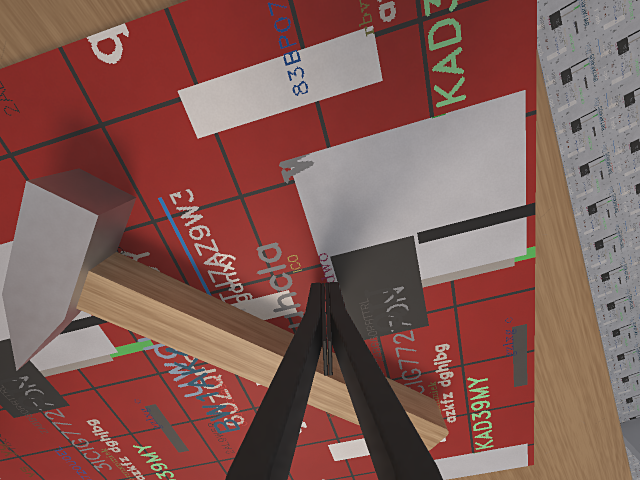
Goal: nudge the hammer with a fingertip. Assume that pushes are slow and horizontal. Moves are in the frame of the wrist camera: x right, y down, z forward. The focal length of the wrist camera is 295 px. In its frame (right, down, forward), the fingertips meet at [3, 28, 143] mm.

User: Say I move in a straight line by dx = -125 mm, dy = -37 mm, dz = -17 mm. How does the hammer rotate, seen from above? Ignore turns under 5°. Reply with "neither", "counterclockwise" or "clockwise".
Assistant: counterclockwise
